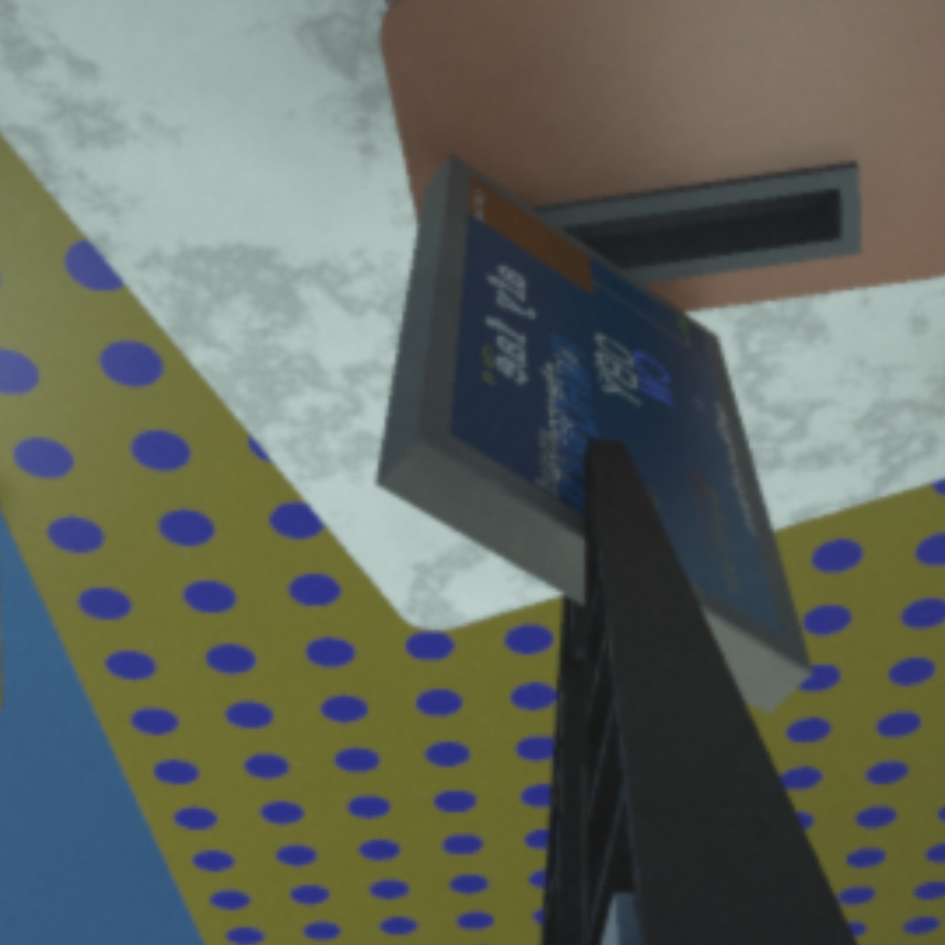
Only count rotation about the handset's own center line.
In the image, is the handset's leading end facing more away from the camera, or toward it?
Away
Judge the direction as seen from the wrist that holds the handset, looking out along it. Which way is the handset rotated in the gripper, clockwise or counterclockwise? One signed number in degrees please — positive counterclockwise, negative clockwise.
-29
